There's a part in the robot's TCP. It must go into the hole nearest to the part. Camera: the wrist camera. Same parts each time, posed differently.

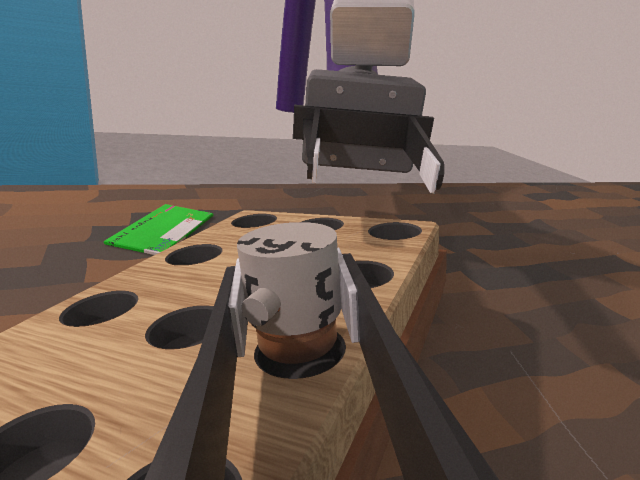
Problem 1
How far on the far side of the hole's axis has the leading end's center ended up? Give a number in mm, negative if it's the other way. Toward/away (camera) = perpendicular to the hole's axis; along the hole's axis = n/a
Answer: 2.0

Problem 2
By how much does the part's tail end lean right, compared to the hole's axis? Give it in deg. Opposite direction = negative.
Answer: 0

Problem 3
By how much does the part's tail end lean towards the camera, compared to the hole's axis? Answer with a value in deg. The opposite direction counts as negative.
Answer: 0

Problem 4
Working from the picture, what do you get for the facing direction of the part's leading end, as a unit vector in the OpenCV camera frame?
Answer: [0.07, 0.94, 0.33]

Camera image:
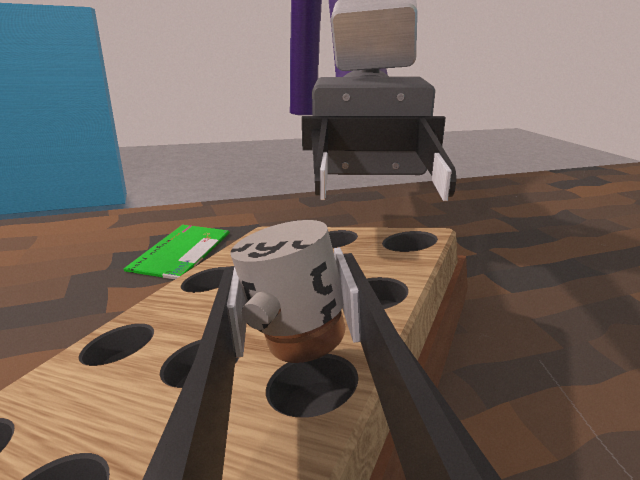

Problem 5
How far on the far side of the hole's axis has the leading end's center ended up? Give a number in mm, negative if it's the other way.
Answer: 7.2

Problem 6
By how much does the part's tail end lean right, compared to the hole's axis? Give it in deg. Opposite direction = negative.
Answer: -4

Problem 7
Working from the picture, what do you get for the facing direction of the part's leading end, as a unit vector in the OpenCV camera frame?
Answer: [0.23, 0.91, 0.33]

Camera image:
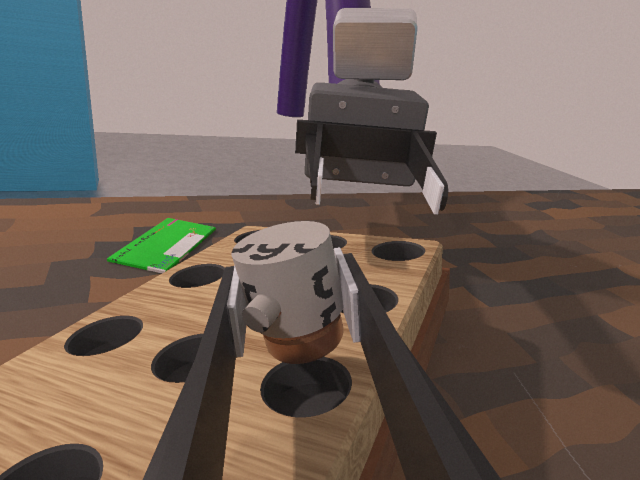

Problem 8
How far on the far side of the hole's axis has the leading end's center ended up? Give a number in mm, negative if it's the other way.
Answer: 5.7

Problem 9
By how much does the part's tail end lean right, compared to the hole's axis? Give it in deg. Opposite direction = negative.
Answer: -7

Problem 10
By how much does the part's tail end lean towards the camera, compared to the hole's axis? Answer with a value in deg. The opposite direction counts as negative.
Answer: 2

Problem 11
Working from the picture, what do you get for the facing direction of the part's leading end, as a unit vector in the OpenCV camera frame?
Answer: [0.20, 0.91, 0.37]

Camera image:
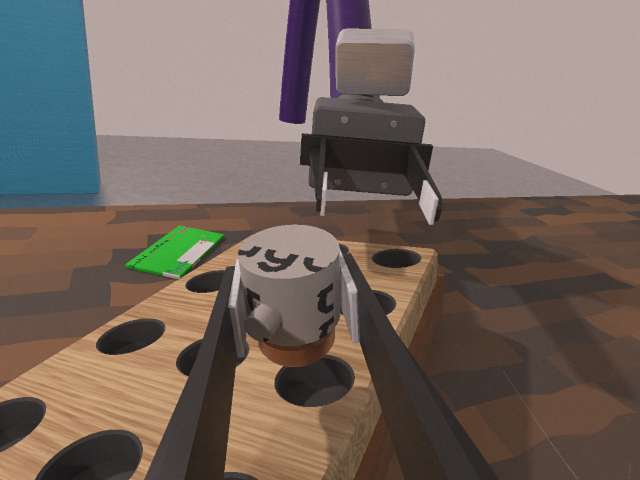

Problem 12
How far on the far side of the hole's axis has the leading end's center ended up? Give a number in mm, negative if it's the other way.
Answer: -6.0

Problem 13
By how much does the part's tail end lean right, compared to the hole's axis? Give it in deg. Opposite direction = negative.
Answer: 1

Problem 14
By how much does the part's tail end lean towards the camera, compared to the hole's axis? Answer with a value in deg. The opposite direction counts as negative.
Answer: 11

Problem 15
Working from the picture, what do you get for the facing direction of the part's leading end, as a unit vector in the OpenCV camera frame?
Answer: [0.04, 0.87, 0.50]

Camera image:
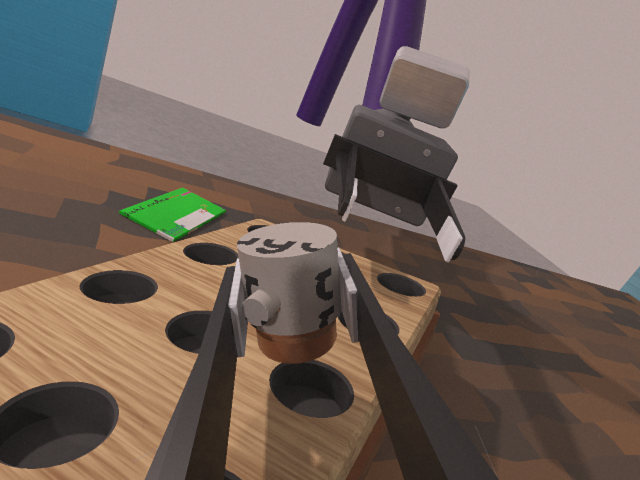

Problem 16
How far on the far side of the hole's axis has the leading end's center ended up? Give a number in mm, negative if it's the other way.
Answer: -1.6

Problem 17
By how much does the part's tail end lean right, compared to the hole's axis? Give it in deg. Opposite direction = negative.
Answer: -17

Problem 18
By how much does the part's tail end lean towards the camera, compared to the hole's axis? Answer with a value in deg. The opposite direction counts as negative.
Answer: 3

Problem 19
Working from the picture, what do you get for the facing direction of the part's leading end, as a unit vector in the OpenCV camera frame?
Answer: [0.07, 0.94, 0.34]

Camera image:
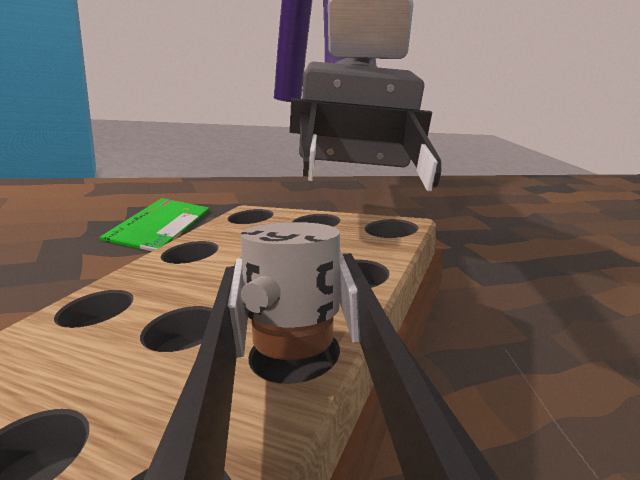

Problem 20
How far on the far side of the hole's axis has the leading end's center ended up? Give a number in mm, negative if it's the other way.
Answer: 0.3

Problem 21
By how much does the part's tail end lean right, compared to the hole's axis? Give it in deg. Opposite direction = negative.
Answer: 5

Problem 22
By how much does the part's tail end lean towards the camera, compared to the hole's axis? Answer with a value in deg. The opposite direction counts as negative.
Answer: -8

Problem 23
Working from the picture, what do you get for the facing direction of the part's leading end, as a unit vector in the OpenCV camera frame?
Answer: [0.01, 0.97, 0.22]

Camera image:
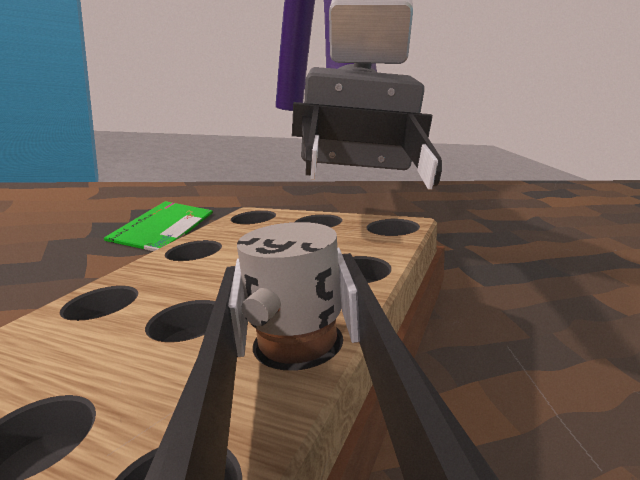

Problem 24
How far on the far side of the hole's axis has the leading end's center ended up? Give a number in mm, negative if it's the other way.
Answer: 0.0

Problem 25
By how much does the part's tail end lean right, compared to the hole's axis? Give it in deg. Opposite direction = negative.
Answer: 0

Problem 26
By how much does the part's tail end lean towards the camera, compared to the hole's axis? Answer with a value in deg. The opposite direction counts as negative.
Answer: 0

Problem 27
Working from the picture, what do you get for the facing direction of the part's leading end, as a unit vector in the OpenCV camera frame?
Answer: [0.07, 0.94, 0.34]

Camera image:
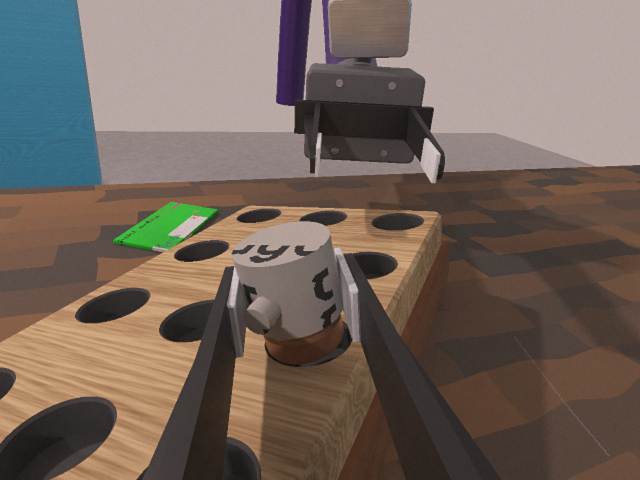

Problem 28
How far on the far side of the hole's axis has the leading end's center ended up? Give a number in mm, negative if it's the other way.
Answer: -1.9

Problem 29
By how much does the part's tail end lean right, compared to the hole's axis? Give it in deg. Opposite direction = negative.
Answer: -6

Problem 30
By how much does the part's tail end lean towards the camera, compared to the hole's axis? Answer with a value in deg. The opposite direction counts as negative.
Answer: 2

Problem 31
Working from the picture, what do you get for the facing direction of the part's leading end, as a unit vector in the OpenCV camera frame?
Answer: [0.20, 0.90, 0.39]
